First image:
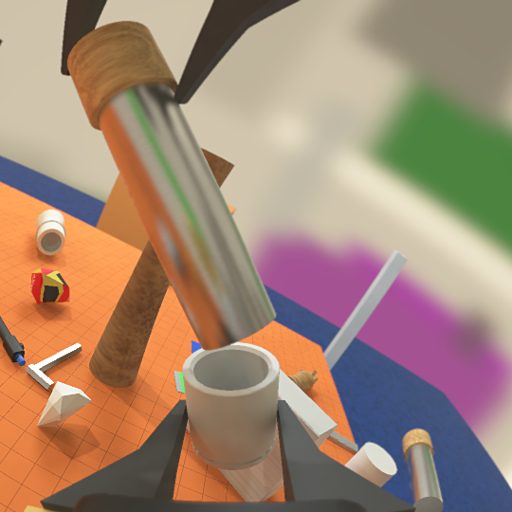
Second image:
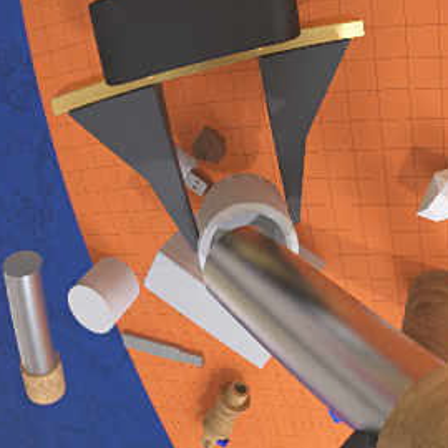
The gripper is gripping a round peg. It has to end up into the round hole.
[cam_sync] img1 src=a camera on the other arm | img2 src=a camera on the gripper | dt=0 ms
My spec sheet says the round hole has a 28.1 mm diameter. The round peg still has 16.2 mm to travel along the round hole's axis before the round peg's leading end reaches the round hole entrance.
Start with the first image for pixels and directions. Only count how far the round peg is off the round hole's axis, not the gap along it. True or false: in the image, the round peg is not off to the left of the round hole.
True

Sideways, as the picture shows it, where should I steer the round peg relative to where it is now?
Further left

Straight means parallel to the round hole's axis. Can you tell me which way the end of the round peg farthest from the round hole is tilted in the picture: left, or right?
Left

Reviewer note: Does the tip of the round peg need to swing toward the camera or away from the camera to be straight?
The tip needs to swing 13.1° away from the camera.

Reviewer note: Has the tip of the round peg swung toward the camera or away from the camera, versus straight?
The tip has swung 13.1° toward the camera.

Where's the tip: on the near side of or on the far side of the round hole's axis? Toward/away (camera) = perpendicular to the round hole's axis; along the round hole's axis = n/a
Near side

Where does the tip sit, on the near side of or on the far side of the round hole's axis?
Near side
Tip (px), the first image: [238, 330]
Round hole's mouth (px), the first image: [230, 365]
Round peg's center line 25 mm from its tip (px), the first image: [207, 262]
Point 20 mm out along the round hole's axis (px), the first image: [229, 316]
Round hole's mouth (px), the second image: [248, 251]
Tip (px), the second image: [240, 264]
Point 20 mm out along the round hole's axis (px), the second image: [252, 275]
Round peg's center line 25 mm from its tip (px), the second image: [280, 300]
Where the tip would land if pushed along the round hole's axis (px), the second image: [238, 245]
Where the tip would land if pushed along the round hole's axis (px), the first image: [239, 370]
